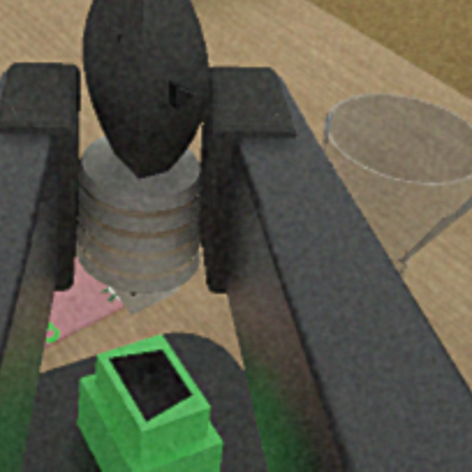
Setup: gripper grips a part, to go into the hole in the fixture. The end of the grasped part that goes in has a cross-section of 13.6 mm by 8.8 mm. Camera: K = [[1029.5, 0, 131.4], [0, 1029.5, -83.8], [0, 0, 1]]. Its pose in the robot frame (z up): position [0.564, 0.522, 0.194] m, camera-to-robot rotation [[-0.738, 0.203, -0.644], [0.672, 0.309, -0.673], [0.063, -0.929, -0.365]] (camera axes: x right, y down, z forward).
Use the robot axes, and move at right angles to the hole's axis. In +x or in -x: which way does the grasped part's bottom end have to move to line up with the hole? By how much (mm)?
8.3 mm -x

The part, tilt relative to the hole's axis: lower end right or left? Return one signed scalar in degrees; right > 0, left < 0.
2.4

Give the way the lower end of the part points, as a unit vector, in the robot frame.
[0.02, 0.08, -1.00]

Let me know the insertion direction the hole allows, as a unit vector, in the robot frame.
[0.00, 0.00, -1.00]

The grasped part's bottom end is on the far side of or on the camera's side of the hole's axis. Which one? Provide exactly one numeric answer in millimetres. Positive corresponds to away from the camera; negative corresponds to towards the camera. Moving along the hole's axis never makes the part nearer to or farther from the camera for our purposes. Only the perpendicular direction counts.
-7.8

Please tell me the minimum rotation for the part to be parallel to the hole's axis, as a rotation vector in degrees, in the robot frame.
[-4, 1, 0]

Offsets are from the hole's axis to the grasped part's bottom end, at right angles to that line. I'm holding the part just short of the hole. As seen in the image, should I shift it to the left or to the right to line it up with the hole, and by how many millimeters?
To the right, 3.9 mm

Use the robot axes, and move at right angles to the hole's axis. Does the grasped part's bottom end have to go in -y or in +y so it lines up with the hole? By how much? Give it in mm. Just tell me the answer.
2.5 mm -y

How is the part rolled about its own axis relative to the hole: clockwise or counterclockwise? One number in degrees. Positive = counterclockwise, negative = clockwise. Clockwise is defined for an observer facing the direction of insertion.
1.3

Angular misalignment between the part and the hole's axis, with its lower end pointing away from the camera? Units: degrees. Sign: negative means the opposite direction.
-3.9

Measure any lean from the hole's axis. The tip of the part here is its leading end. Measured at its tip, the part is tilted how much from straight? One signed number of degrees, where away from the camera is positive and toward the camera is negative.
-3.9°
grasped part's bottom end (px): (136,282)
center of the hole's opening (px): (152,380)
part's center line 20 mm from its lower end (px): (140,168)
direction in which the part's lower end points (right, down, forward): [-0.03, 0.95, 0.30]
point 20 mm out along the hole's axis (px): (160,287)
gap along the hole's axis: 27.2 mm
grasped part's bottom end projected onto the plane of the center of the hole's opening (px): (126,414)
